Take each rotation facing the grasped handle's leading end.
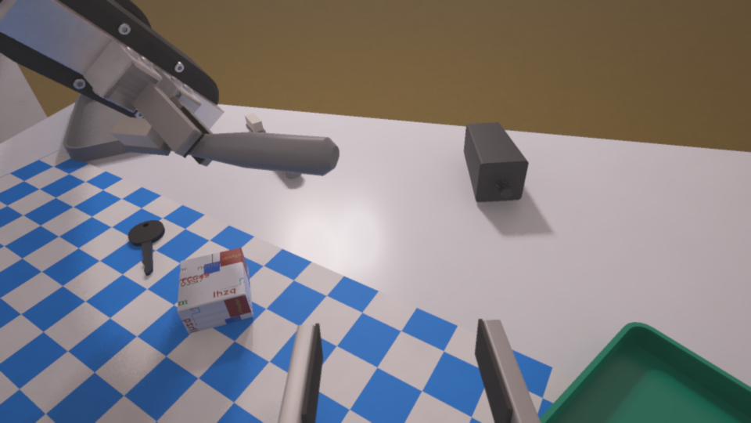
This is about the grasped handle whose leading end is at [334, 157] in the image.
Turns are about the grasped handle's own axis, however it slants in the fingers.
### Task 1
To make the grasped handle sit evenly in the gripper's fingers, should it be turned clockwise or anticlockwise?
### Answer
anticlockwise
